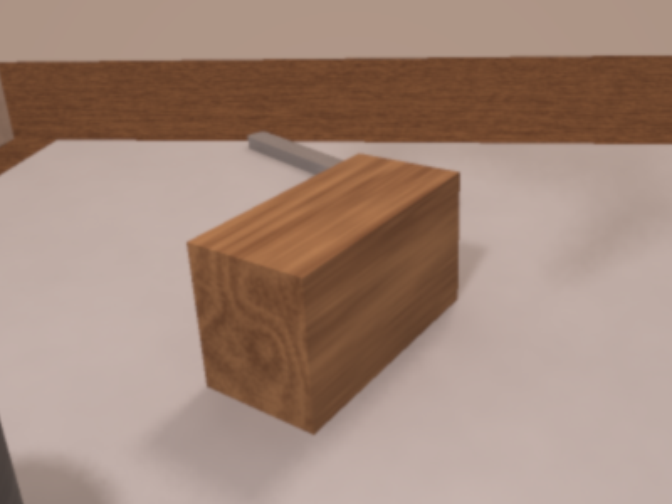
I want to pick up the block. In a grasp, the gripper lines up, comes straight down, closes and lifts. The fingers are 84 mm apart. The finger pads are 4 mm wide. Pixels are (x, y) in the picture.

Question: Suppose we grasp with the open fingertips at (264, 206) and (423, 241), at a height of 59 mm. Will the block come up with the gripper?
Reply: Yes
